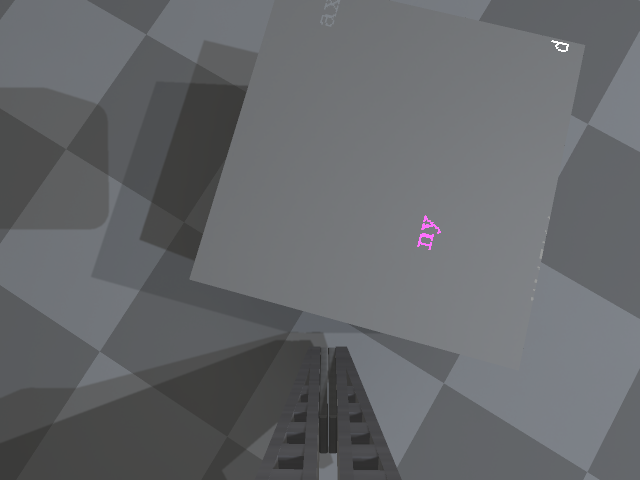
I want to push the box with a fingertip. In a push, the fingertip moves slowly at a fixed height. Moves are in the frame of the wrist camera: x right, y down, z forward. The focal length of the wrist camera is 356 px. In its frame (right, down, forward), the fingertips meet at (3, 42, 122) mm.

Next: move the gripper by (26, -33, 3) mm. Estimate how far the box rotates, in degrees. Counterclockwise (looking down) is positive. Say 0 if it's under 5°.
21

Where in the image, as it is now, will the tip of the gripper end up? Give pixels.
(402, 267)

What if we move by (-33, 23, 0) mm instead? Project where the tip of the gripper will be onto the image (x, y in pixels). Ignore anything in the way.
(231, 431)

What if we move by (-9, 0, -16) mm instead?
(297, 382)
